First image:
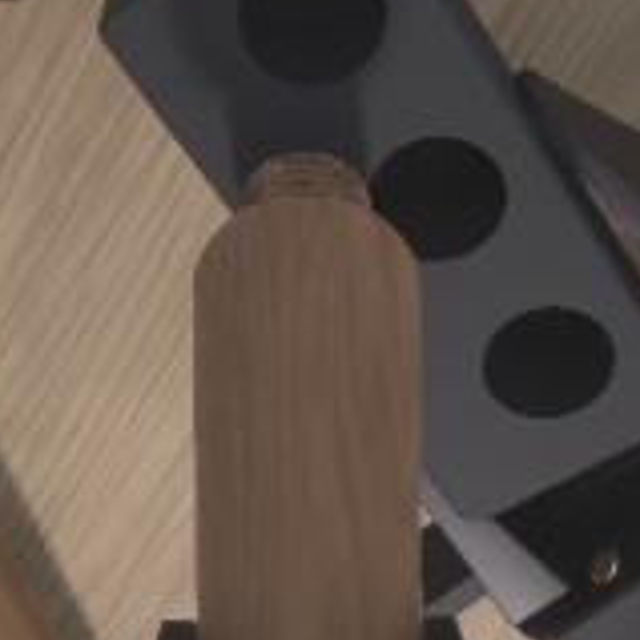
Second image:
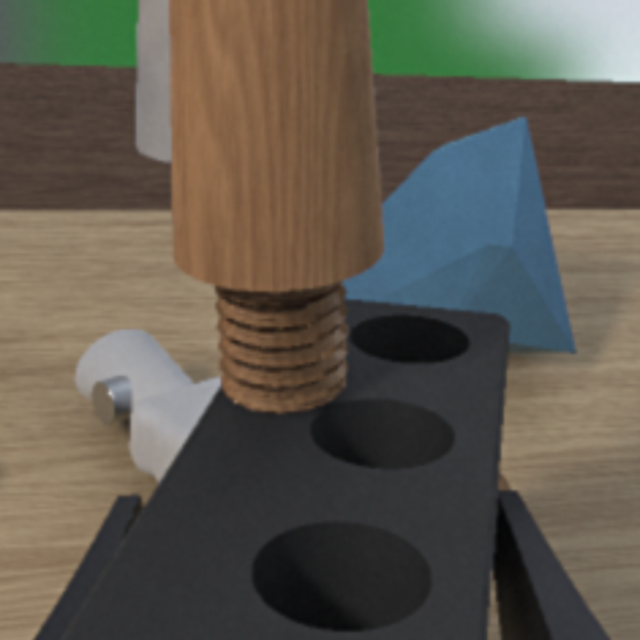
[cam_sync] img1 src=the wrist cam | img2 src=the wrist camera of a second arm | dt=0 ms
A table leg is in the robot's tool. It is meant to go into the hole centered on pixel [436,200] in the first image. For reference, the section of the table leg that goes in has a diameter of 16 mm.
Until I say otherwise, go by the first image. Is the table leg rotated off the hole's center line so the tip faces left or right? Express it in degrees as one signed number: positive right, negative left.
1
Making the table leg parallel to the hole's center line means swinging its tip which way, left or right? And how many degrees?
Left, 1°
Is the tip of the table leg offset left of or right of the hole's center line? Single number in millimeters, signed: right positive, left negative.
-15.6
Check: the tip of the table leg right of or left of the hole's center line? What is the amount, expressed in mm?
Left, 15.6 mm
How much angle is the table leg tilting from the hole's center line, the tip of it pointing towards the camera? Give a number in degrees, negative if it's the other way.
4
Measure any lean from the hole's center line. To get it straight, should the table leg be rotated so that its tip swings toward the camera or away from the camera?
Away from the camera
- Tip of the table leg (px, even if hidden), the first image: (305, 206)
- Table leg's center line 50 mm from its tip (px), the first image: (307, 484)
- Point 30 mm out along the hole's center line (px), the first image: (459, 331)
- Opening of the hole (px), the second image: (382, 431)
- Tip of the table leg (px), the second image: (284, 383)
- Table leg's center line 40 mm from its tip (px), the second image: (271, 65)
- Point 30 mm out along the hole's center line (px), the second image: (395, 181)
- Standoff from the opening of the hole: 0.7 mm
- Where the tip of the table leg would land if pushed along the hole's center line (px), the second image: (284, 388)
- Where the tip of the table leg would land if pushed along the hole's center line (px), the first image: (305, 204)
